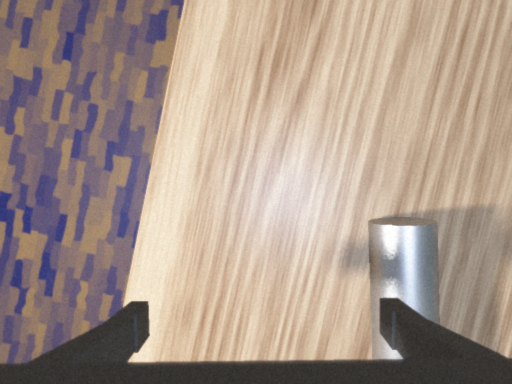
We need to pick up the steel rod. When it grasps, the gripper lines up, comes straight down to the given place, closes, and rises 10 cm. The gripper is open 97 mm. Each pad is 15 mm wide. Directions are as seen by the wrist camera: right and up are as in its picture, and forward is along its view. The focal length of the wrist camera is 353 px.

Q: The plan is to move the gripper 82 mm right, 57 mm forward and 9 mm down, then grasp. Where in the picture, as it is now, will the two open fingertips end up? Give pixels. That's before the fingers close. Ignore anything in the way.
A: (319, 298) and (486, 295)

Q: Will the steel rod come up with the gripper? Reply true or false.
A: true
